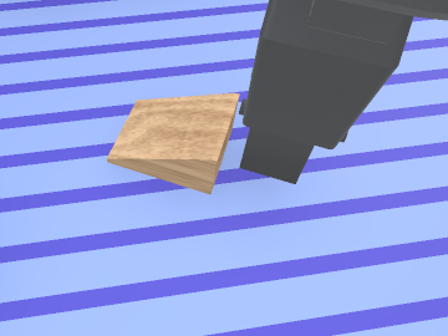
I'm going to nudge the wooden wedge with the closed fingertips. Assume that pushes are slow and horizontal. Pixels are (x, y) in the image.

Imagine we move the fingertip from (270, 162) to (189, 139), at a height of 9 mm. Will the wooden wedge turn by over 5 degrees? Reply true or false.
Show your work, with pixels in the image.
In the image, it goes mostly left.
The center of mass is at (185, 138).
The push's line passes through the center of mass.
Pushing left, through the center of mass, slides it with almost no turn.
Answer: false
